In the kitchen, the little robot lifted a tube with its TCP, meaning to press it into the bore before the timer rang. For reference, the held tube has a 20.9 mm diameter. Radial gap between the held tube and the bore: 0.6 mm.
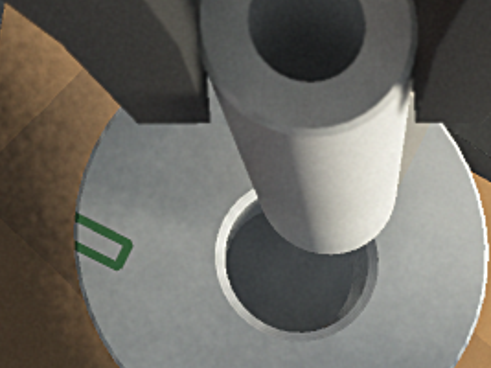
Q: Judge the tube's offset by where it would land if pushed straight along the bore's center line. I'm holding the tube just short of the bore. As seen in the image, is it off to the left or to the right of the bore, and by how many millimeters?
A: To the right, 4 mm
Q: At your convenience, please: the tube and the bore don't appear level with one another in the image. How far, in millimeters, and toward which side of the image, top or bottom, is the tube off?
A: Toward the top, 11 mm
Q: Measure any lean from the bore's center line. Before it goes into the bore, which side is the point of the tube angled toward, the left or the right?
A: It's angled toward the right.
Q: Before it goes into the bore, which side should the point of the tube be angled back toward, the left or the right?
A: It should be angled back toward the left.
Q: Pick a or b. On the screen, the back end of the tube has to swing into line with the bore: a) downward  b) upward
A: a
